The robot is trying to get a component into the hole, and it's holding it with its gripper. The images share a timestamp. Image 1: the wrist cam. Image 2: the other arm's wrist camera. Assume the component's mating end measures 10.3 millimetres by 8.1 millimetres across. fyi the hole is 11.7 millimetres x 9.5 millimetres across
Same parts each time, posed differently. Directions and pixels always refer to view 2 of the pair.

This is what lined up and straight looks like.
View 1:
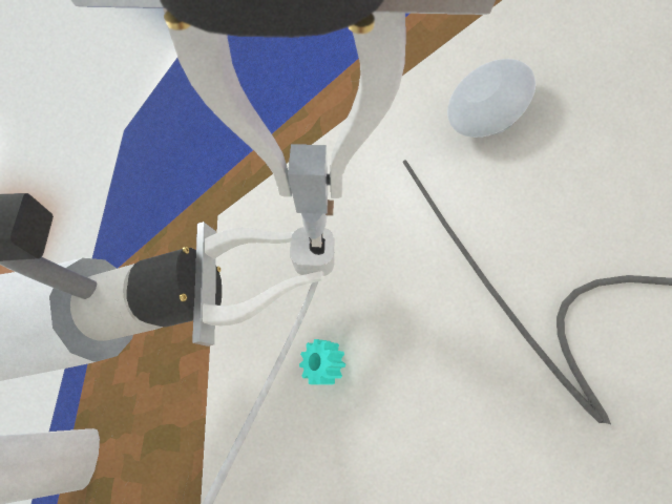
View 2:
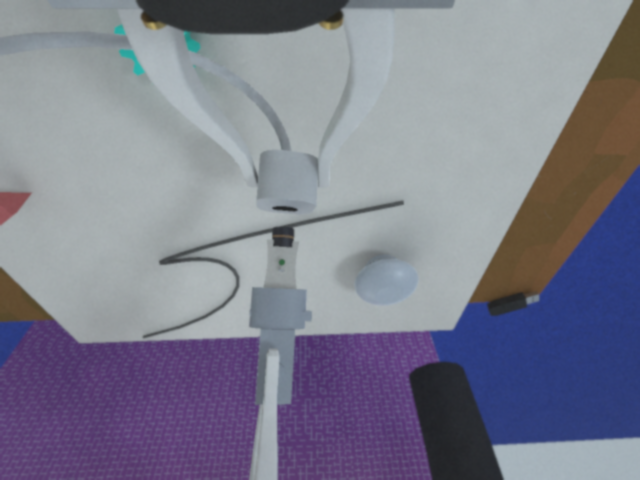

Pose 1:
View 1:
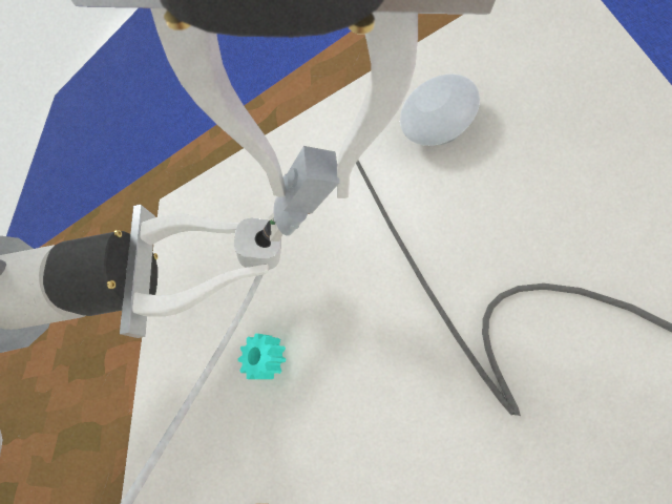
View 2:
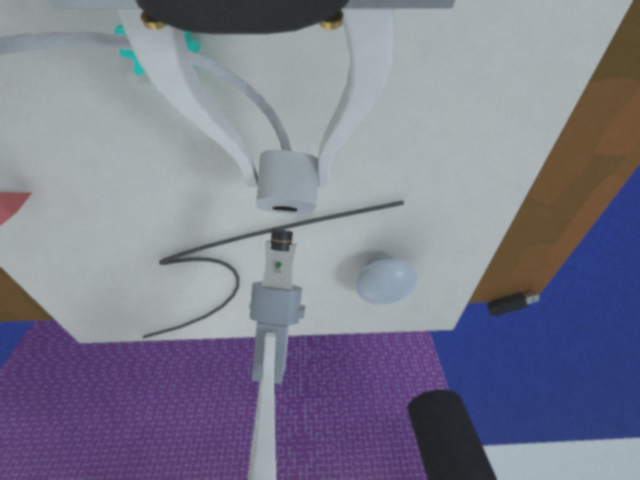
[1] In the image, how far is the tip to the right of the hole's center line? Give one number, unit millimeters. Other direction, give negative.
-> -0.5

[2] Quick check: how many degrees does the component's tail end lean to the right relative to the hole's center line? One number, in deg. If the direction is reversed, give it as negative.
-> -2

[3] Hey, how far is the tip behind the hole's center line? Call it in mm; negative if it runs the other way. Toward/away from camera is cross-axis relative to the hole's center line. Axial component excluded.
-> +4.0

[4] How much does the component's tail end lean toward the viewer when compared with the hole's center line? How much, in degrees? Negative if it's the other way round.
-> -17

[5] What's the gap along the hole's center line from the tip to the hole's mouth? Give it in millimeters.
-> 9.7 mm

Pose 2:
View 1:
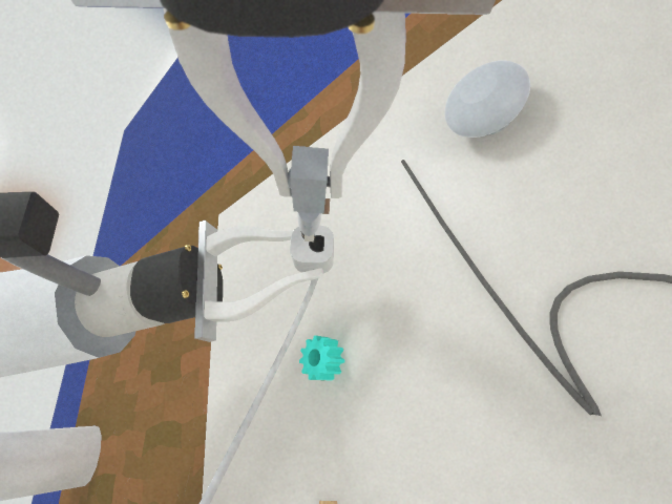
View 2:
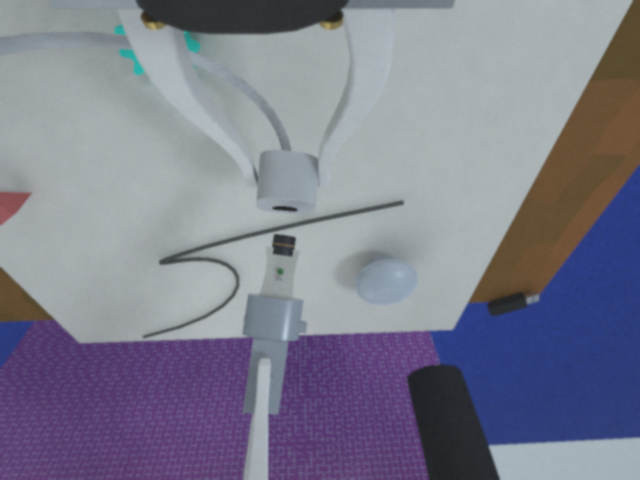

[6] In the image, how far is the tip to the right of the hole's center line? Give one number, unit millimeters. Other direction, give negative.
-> +0.8

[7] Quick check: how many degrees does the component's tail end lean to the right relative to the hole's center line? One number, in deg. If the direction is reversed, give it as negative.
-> -4

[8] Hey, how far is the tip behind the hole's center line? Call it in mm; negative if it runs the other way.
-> -4.5

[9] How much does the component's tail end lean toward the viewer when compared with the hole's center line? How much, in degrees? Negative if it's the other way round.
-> -5

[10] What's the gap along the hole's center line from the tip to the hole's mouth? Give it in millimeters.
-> 13.3 mm

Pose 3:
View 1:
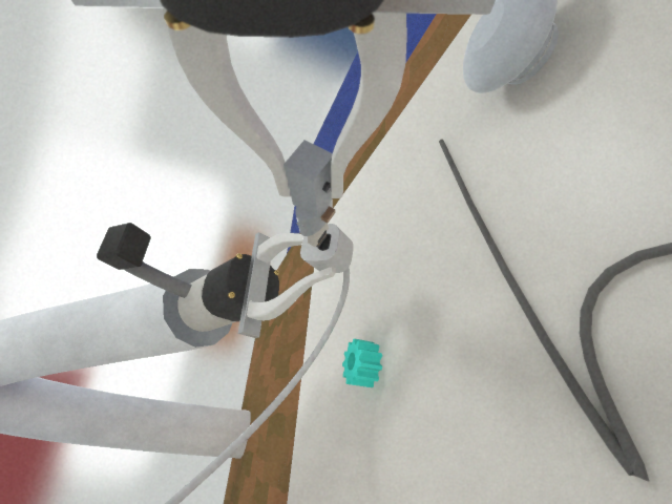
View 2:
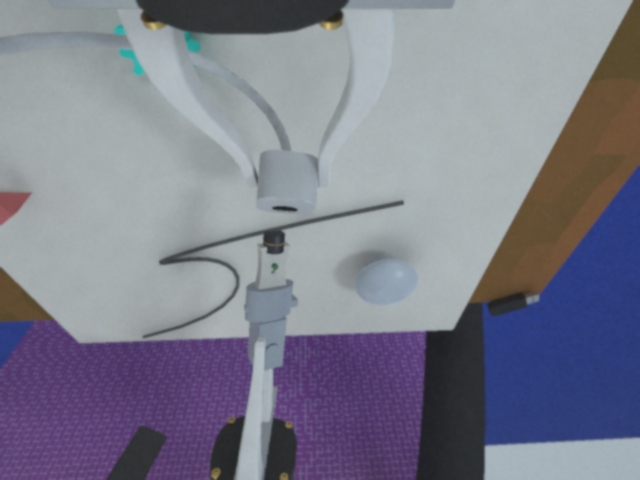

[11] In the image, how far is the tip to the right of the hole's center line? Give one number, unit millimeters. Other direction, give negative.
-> -4.1

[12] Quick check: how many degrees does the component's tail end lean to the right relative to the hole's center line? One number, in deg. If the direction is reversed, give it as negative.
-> -1

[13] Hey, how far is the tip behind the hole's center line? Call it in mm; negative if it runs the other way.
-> +2.7

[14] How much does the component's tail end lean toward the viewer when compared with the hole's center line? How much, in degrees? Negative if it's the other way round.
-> -28

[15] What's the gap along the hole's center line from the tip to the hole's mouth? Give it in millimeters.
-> 11.1 mm

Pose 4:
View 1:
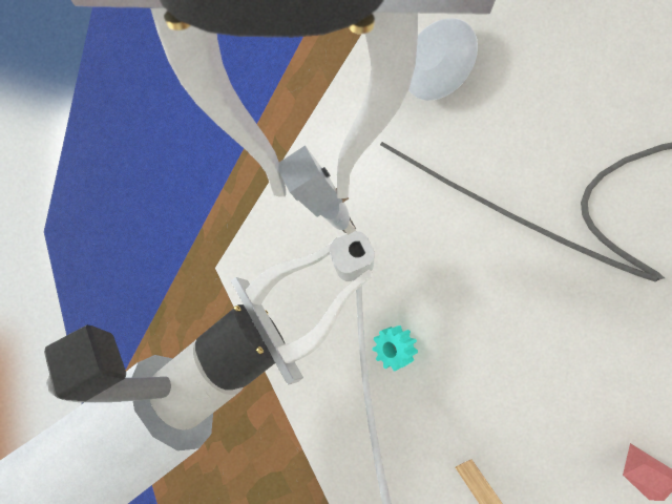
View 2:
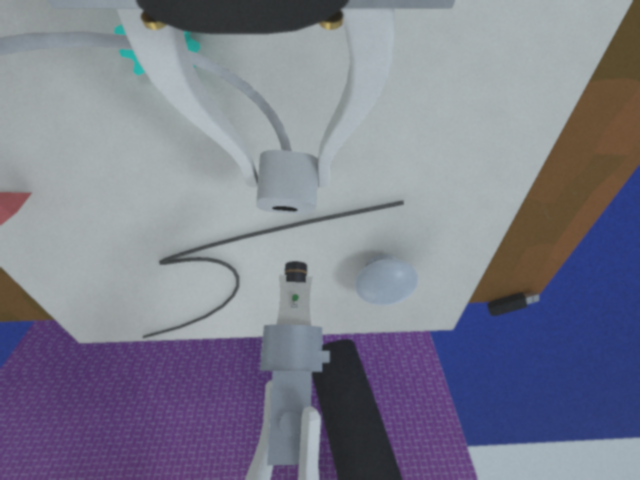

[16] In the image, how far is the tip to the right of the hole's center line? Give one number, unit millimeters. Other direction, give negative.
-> +6.8

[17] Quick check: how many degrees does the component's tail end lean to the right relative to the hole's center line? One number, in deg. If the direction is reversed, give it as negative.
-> 0

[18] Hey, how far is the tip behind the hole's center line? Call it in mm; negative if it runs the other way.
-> -1.3

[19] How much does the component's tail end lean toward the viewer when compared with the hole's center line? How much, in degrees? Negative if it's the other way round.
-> +15

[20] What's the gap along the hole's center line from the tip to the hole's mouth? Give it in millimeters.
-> 25.8 mm

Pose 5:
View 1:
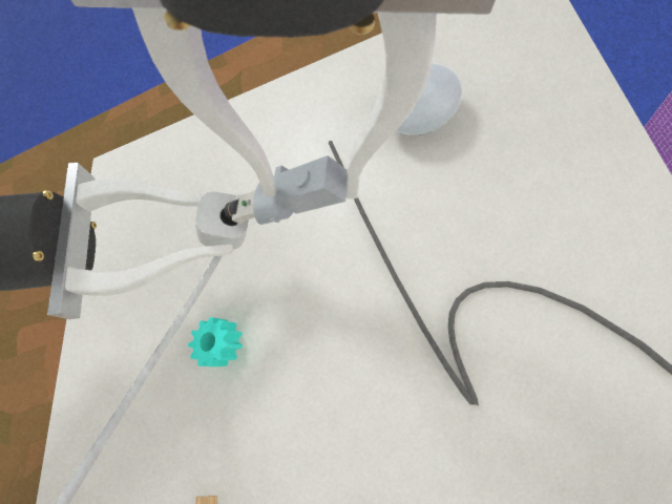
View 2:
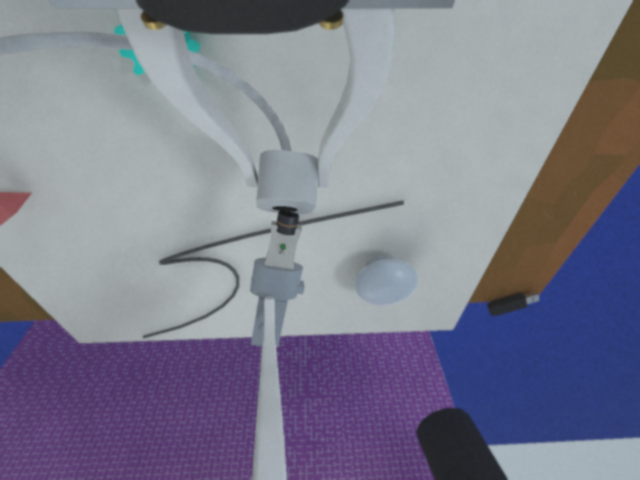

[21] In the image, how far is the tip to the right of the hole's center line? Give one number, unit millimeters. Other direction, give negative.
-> +2.0

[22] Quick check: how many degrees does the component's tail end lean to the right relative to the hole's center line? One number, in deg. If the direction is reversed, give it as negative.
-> -7

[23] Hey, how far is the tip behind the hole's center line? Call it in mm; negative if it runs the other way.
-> +0.2

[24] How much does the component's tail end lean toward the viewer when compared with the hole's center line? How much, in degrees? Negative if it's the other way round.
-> -32

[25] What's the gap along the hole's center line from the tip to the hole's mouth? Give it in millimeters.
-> 2.0 mm
